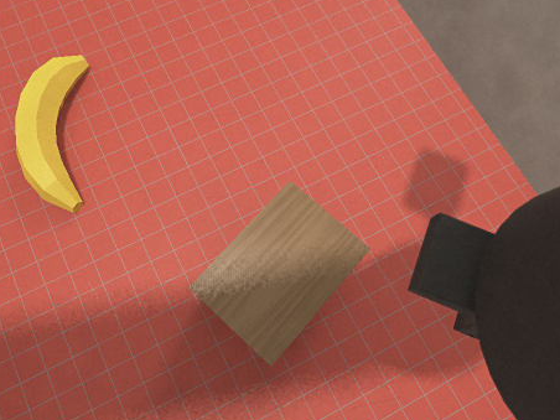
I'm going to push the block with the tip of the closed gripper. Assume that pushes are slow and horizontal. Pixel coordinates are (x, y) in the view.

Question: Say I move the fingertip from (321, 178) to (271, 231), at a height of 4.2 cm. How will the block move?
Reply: It slides, and turns counterclockwise by about 20° (seen from above).
